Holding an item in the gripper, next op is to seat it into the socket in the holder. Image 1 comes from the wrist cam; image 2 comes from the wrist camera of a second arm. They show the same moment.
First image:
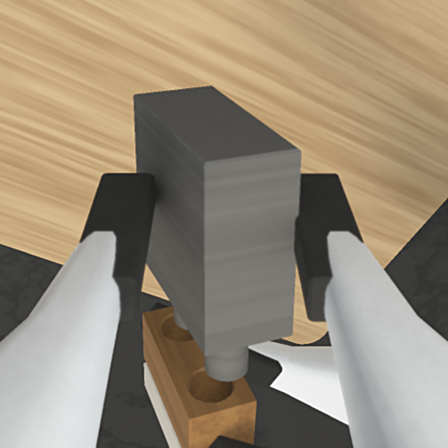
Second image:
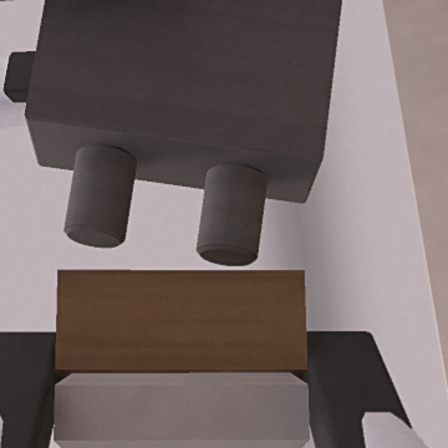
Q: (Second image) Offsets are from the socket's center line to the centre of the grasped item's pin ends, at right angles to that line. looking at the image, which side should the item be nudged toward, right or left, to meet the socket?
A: right
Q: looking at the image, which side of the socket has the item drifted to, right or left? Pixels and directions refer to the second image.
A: left
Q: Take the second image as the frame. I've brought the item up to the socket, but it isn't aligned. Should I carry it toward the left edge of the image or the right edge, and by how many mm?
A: The right edge, 3 mm
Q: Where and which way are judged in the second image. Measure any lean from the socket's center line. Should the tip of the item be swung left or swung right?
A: It should be swung right.
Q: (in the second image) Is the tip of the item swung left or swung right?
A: It's swung left.
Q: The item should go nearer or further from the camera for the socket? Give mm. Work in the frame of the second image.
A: Further, 2 mm.
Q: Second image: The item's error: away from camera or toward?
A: Toward the camera.
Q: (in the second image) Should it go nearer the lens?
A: No
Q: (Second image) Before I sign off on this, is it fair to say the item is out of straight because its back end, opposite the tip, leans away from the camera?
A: No
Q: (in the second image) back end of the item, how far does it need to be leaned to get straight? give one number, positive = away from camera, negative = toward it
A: +2°
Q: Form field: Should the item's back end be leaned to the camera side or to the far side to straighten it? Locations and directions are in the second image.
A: The back end should be leaned 2° to the far side.
